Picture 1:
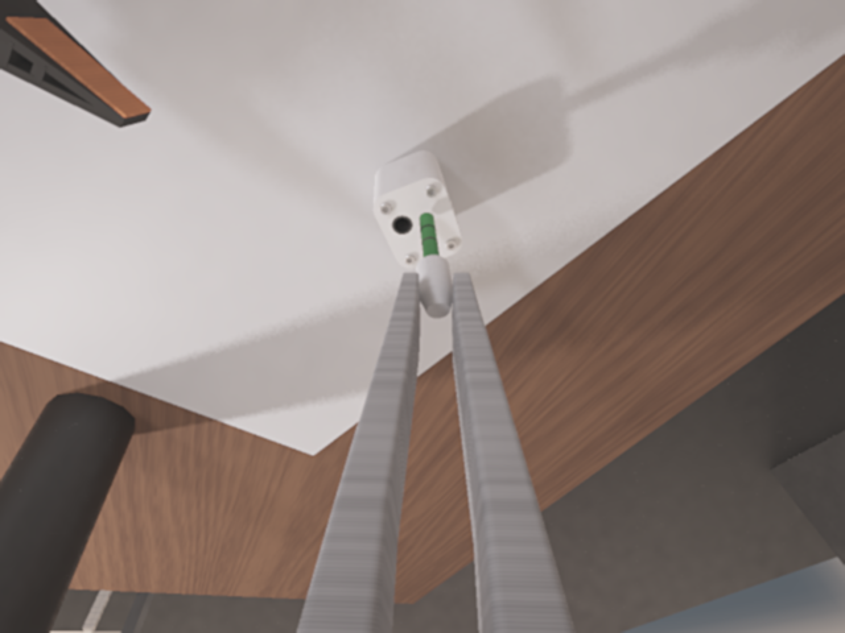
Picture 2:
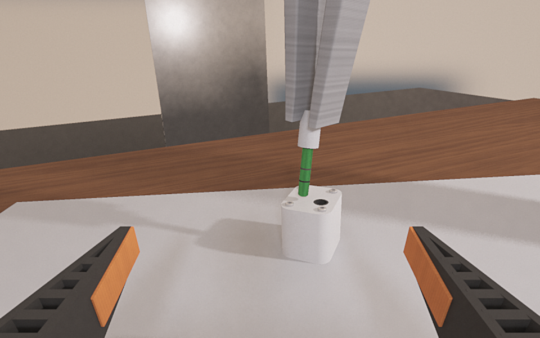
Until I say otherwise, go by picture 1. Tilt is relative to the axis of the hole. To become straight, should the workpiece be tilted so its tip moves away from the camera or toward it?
It should be tilted so its tip moves away from the camera.

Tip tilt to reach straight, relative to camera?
10° away from the camera.

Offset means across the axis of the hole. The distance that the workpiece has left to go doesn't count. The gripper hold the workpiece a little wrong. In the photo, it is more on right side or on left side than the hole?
Right side

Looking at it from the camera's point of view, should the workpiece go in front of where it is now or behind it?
behind

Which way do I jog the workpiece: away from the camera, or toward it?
away

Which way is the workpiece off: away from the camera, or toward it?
toward
